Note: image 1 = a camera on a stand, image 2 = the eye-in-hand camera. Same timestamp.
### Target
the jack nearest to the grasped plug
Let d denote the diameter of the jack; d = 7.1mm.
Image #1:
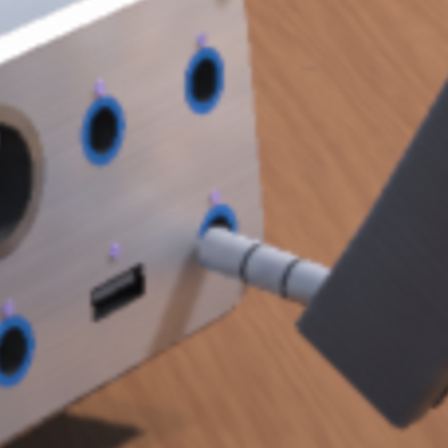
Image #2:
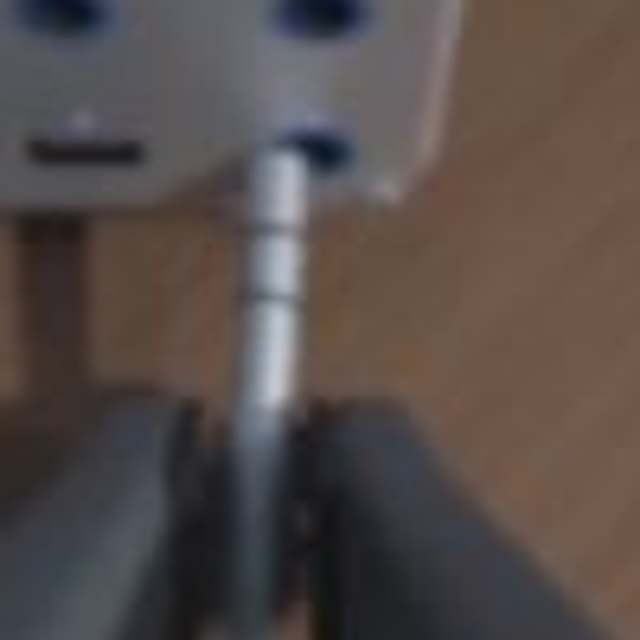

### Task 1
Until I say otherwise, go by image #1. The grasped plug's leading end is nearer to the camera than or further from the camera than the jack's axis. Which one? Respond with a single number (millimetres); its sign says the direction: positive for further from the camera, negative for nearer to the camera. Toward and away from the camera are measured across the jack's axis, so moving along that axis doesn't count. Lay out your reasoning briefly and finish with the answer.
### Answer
Image #1: tip at x=206, y=245, jack at x=218, y=237
Image #2: tip at x=279, y=157, jack at x=312, y=153
Let g be the gap along the axis, d the offset away from image #1's camera, and s the offset downward in image #1
s ≈ 1.5 mm
In image #1 it looks -1.5 mm out along the axis: 0.82 g + 0.57 d = -1.5
In image #2 it looks -3.6 mm across the axis (right is positive): 0.9 d - 0.44 s = -3.6
Solving: g = 0.4 mm, d = -3.3 mm
Final answer: -3.3
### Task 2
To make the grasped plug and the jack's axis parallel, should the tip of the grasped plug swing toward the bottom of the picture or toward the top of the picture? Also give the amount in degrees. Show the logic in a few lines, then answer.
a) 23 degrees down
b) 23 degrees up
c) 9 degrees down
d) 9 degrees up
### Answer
Tip at x=206, y=245
20 mm back along its center line: x=312, y=286
If it were straight, that would be at x=317, y=264
The difference has a component of 22.4 px toward the bottom of the picture
At about 6.92 px/mm, that's 22.4 / 6.92 = 3.2 mm
Its rear end leans asin(3.2 / 20) = 9° that way, so its tip points toward the top of the picture
Final answer: c
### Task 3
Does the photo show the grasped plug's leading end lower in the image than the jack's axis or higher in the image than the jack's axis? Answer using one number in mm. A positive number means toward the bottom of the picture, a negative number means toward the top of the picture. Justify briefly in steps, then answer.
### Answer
Tip at x=206, y=245, jack at x=218, y=237
Gap along the axis ≈ 0.5 mm
Pushed straight in, it lands at x=203, y=245
Its miss has a component of 10.0 px toward the bottom of the picture
Scale that way ≈ 6.77 px/mm
Offset = 10.0 / 6.77 = 1.5 mm
Final answer: 1.5
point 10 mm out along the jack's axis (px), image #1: x=272, y=246
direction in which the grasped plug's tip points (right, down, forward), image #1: [-0.80, -0.25, 0.55]
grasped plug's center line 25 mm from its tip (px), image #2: x=264, y=379
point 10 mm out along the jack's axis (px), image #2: x=313, y=234
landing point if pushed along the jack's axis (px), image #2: x=279, y=153
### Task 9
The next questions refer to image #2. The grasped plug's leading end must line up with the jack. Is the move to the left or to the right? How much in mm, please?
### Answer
3.6 mm right
